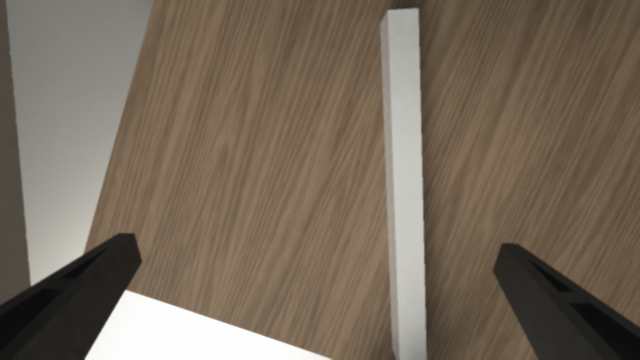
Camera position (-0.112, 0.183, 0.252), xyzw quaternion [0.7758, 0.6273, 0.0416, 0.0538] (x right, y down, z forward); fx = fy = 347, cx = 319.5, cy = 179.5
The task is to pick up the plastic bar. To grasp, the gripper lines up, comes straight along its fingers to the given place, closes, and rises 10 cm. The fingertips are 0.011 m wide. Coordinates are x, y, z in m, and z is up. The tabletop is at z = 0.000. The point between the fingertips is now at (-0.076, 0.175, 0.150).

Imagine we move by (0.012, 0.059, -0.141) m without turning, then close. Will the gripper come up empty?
No

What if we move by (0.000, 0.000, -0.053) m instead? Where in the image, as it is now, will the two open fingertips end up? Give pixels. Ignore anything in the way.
(199, 209) and (438, 215)

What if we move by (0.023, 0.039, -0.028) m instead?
(288, 260) and (569, 268)
